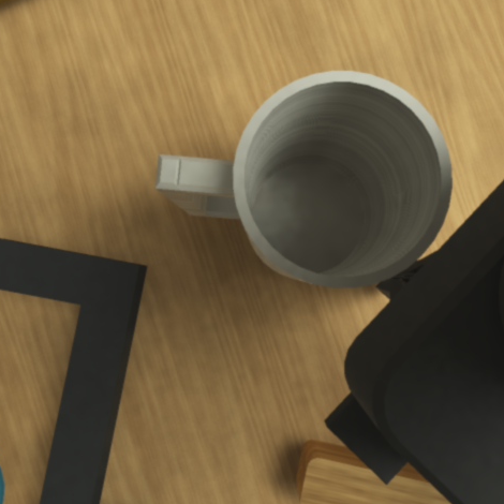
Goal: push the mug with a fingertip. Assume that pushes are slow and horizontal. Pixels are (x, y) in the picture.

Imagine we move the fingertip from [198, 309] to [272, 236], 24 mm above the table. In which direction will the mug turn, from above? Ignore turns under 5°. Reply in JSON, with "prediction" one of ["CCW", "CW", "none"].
{"prediction": "none"}
